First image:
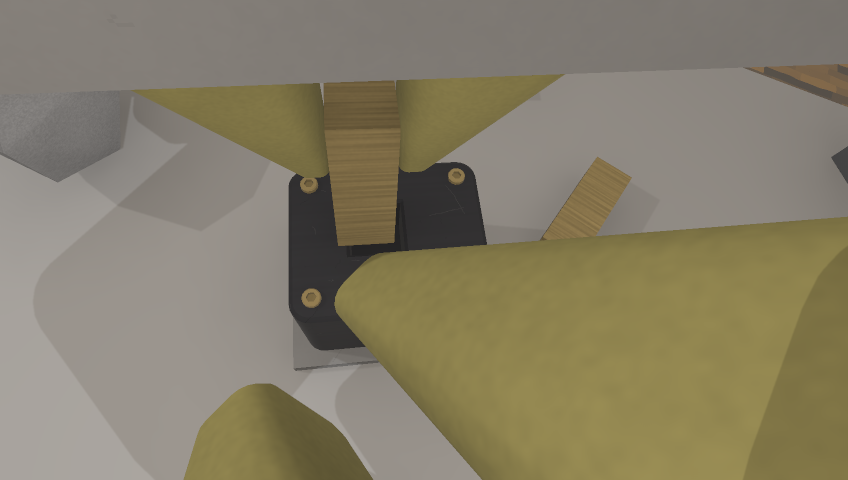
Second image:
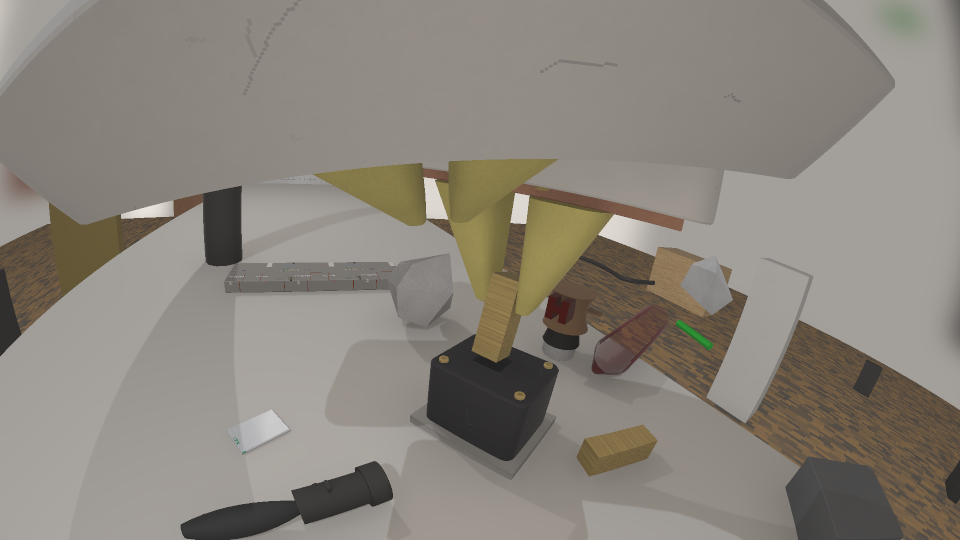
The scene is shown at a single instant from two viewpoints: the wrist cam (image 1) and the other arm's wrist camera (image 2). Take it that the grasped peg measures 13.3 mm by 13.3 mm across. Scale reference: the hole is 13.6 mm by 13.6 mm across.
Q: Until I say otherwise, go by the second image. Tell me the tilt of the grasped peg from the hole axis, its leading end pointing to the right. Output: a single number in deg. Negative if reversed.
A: -5.3
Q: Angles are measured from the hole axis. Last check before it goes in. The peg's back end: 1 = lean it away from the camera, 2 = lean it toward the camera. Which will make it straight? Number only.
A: 2
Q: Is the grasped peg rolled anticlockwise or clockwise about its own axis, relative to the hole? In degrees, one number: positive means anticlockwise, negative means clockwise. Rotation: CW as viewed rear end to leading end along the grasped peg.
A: 0.0
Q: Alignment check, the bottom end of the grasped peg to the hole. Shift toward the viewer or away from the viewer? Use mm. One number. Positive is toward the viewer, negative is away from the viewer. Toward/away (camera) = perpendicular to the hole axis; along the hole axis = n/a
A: 1.7
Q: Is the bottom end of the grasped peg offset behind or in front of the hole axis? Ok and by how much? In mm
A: 1.7 mm behind
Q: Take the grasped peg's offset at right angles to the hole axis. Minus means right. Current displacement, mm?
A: 2.1 mm
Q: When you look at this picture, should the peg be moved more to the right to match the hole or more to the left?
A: right
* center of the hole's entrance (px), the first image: (375, 227)
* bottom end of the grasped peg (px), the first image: (364, 221)
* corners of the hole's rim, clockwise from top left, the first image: (347, 204), (400, 201), (405, 250), (349, 254)
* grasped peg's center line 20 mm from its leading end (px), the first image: (363, 167)
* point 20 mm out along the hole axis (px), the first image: (374, 187)
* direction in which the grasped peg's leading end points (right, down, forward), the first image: [-0.08, 0.54, 0.83]
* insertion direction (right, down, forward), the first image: [-0.08, 0.40, 0.91]
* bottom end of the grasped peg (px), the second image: (490, 353)
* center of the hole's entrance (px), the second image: (494, 359)
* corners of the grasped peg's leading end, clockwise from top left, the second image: (471, 350), (485, 344), (509, 355), (496, 362)
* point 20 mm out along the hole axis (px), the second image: (501, 321)
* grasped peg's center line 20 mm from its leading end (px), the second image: (502, 313)
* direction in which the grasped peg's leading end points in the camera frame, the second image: [-0.25, 0.95, 0.17]
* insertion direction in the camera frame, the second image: [-0.14, 0.94, 0.30]
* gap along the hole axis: 2.1 mm
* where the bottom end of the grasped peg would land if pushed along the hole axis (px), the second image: (490, 357)
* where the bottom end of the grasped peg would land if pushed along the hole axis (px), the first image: (365, 225)
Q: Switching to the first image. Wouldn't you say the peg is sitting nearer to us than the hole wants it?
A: No
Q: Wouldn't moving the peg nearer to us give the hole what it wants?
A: Yes
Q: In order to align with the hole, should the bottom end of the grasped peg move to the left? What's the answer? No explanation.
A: no
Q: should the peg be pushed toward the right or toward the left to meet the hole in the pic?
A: toward the right
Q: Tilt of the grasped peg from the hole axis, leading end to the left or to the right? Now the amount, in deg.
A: 1.3° left
